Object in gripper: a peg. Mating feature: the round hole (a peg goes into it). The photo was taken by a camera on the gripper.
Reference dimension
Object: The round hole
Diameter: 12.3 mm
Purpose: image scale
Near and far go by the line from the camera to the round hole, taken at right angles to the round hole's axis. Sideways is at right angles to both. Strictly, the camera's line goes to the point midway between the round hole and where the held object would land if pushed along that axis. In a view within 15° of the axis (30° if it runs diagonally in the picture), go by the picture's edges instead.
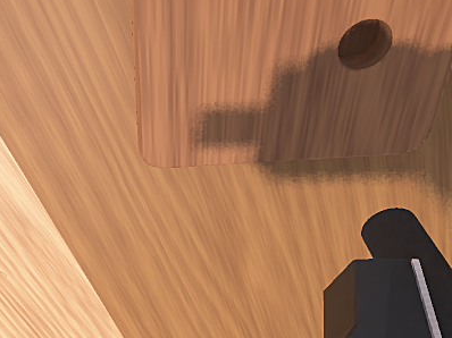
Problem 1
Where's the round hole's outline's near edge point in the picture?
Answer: (352, 27)

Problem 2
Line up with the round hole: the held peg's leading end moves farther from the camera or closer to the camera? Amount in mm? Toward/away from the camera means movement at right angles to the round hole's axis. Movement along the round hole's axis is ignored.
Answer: Closer, 17.6 mm

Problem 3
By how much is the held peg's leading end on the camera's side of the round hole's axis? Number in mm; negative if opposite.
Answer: -17.6

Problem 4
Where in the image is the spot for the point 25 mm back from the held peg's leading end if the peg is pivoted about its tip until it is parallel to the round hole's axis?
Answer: (444, 315)

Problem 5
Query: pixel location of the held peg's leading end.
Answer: (387, 225)

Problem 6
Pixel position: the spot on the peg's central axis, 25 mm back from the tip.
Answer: (442, 316)

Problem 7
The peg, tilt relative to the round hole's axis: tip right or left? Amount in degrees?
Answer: Right, 1°

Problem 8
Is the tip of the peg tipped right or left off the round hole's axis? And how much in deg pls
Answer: Right, 1°

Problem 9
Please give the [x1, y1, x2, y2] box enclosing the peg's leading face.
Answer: [363, 208, 411, 242]

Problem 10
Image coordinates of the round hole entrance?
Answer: (365, 45)

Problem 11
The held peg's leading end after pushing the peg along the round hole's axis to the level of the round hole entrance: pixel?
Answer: (332, 140)

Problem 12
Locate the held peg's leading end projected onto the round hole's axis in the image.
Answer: (438, 116)

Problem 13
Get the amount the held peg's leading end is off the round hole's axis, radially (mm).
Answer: 25.9 mm

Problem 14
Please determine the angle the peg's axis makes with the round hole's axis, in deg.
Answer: 1°
